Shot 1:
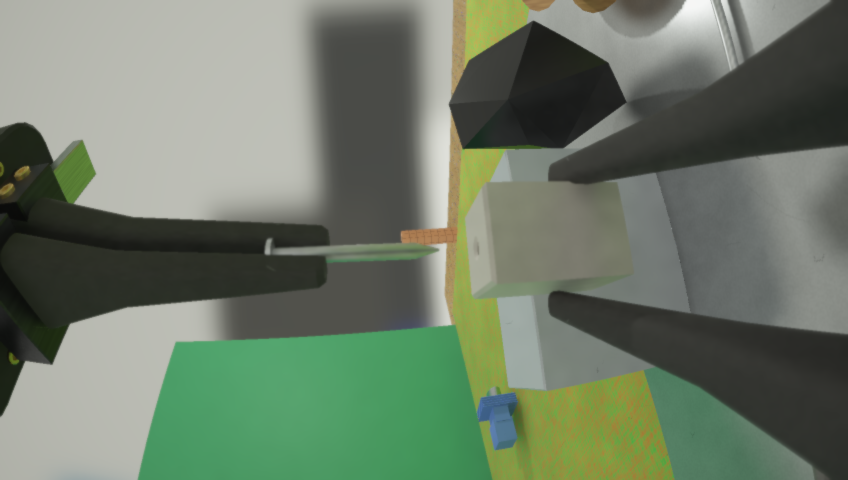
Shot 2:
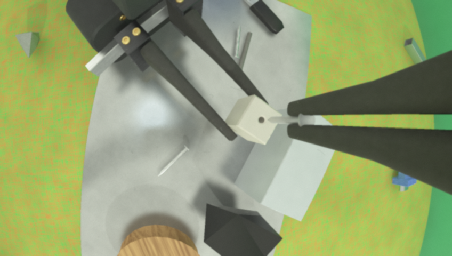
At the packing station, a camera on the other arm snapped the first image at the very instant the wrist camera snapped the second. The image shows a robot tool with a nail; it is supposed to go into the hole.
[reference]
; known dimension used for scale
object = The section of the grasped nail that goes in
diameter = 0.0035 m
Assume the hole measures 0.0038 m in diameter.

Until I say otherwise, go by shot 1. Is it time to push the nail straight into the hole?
Yes. It's lined up and straight, so push it straight in.
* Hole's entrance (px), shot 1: (476, 248)
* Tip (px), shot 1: (439, 249)
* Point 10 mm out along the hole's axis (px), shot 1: (429, 250)
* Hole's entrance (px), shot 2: (262, 119)
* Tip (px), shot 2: (268, 119)
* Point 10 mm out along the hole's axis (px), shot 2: (269, 119)
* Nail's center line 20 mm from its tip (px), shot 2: (286, 119)
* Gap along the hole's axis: 8 mm
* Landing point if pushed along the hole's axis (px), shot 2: (262, 119)
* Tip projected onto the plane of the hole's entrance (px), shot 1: (476, 248)
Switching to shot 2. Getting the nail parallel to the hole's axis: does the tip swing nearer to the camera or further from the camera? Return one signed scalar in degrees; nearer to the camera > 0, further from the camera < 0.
0
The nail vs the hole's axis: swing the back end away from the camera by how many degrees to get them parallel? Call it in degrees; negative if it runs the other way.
0
